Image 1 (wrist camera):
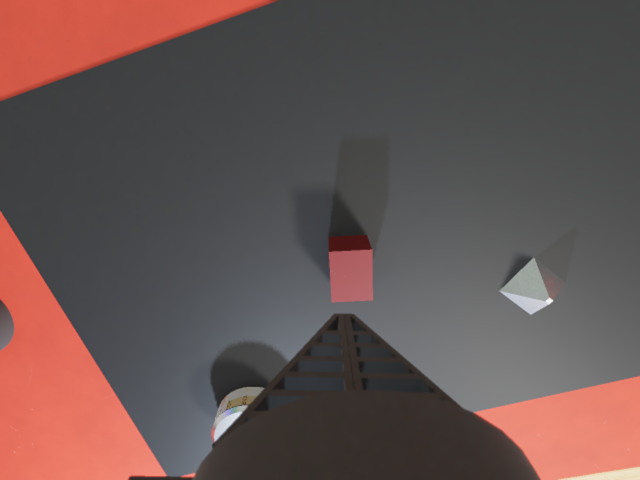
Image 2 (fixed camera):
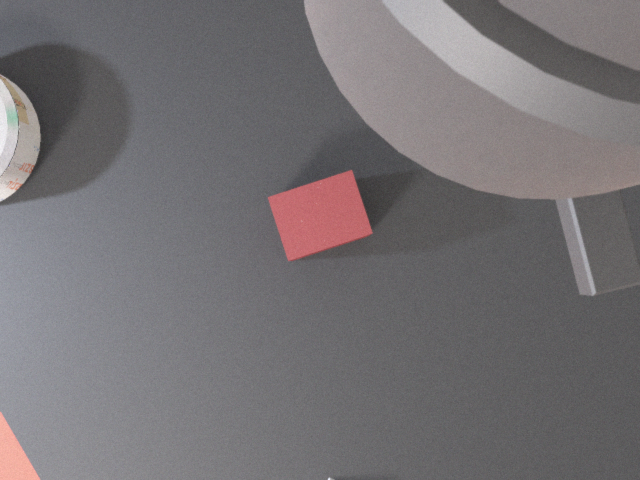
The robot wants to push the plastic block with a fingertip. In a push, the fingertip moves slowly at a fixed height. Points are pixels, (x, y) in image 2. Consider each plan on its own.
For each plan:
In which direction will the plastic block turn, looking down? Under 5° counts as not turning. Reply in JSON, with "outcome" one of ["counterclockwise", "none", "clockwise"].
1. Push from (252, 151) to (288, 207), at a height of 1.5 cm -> {"outcome": "counterclockwise"}
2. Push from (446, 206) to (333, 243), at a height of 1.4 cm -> {"outcome": "clockwise"}
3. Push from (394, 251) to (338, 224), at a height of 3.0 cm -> {"outcome": "counterclockwise"}
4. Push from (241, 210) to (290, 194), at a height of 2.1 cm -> {"outcome": "clockwise"}
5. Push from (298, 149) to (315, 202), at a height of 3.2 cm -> {"outcome": "none"}
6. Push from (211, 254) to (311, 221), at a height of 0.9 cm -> {"outcome": "none"}
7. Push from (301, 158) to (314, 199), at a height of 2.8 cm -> {"outcome": "none"}
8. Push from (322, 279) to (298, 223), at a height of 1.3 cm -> {"outcome": "clockwise"}
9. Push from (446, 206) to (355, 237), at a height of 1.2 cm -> {"outcome": "clockwise"}
